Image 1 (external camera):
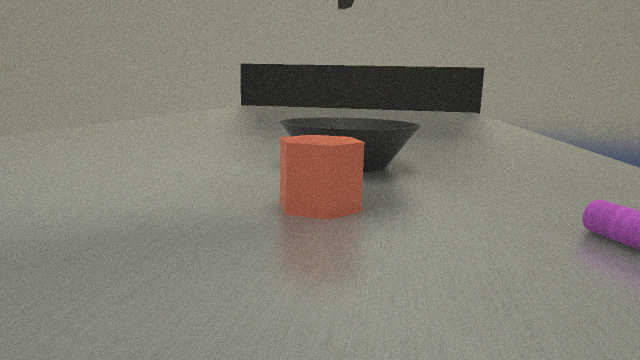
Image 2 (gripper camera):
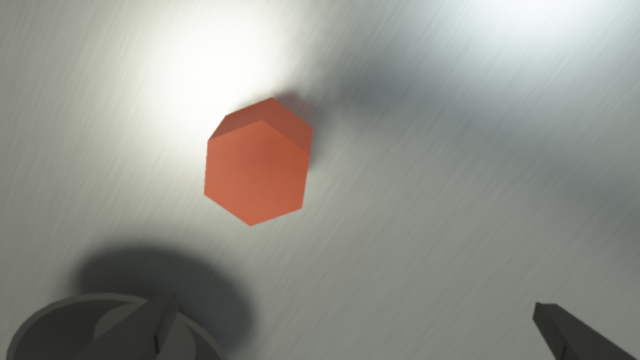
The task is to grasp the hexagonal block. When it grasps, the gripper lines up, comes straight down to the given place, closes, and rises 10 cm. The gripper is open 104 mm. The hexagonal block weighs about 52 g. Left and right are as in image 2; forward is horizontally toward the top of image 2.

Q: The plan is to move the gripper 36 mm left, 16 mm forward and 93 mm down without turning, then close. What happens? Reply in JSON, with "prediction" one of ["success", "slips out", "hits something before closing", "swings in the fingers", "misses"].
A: {"prediction": "success"}

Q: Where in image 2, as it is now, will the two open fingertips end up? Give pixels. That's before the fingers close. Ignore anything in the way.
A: (150, 146) and (381, 151)

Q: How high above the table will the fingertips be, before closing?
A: 16 mm
